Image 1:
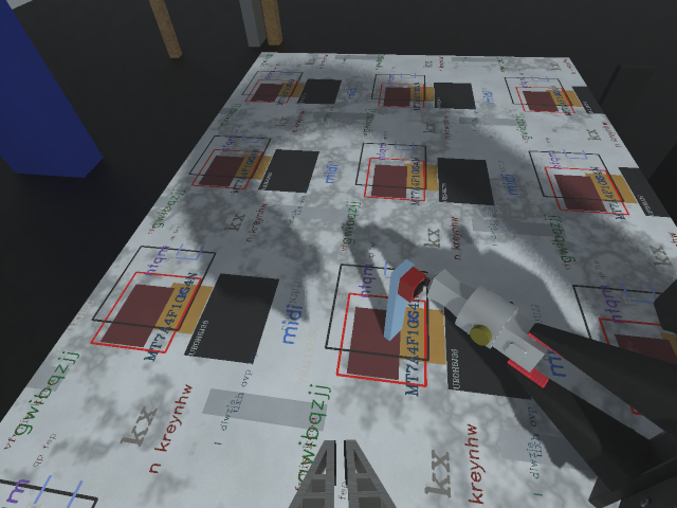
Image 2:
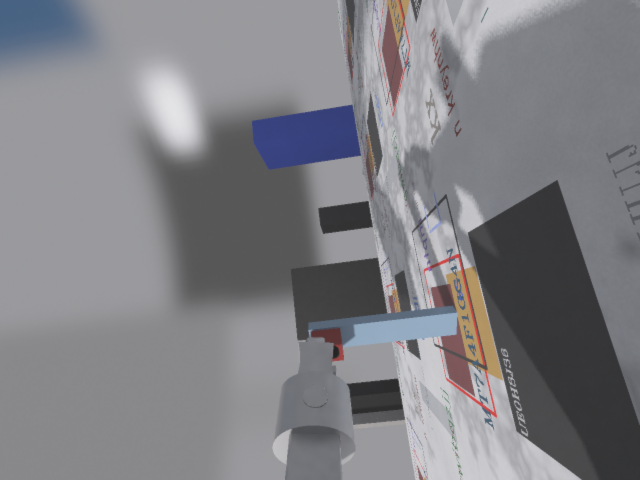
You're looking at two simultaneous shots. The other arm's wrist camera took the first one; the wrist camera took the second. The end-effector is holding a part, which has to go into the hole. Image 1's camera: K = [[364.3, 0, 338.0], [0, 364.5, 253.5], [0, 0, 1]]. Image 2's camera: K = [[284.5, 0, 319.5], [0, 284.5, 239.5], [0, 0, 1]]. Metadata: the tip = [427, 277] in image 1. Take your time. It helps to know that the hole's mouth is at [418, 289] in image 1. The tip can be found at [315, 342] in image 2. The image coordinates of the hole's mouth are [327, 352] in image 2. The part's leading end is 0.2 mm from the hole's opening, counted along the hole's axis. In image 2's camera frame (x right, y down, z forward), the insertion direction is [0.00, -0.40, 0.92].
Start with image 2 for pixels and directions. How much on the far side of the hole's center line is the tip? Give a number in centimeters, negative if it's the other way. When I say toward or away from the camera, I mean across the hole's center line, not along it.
-0.72

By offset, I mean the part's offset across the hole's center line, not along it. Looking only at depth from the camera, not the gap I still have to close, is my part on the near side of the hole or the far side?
It's on the near side.

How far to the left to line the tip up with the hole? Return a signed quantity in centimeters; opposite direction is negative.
-0.59

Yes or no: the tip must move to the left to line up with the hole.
no

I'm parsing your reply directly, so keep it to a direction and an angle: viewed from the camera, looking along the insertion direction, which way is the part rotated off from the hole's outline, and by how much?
clockwise 10°

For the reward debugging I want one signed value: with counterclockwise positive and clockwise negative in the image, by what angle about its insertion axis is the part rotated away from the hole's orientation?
-10°

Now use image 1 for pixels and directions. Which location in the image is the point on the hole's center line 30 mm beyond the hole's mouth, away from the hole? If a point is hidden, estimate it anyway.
[459, 318]

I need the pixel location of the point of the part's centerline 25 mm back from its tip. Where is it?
[462, 300]

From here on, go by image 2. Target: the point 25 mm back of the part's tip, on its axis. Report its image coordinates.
[315, 384]

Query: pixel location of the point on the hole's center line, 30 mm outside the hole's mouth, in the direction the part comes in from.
[328, 405]

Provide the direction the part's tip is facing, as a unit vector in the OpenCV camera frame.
[0.00, -0.40, 0.92]

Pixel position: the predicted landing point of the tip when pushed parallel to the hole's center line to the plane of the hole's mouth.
[315, 342]

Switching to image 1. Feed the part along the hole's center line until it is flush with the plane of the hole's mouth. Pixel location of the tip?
[427, 277]
